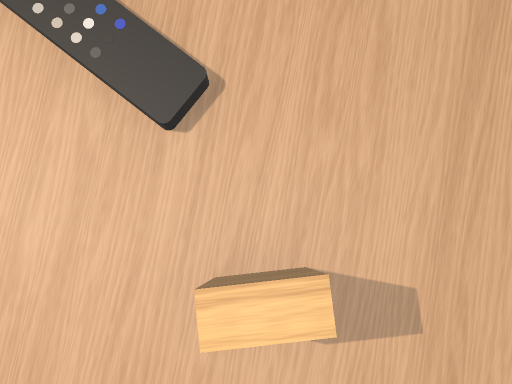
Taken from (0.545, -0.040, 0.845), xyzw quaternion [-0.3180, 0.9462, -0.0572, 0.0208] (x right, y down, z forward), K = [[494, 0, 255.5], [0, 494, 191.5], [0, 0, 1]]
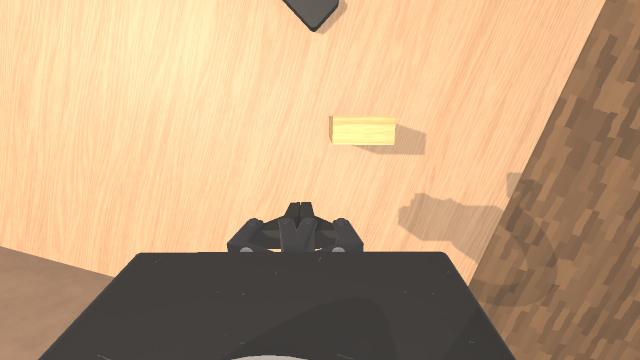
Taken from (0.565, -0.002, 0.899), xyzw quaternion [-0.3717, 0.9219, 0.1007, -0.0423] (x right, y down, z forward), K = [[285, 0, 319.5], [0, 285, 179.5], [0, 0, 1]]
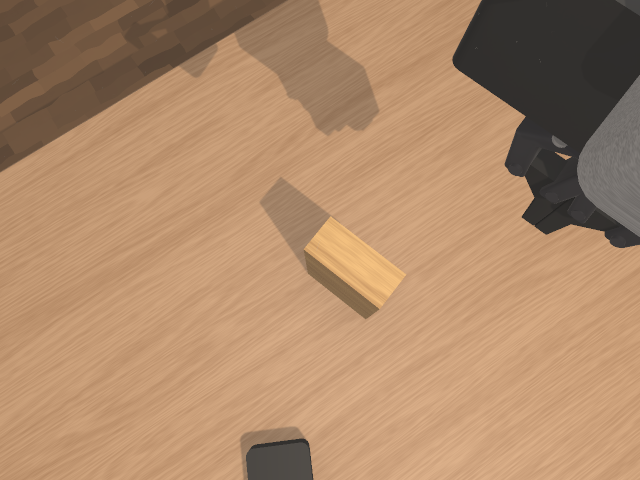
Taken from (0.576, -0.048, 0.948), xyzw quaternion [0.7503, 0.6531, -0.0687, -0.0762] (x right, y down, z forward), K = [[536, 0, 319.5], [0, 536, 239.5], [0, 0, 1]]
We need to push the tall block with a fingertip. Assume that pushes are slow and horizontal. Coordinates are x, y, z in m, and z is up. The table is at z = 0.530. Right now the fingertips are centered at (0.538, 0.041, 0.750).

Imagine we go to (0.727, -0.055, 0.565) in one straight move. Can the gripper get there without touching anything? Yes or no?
Yes
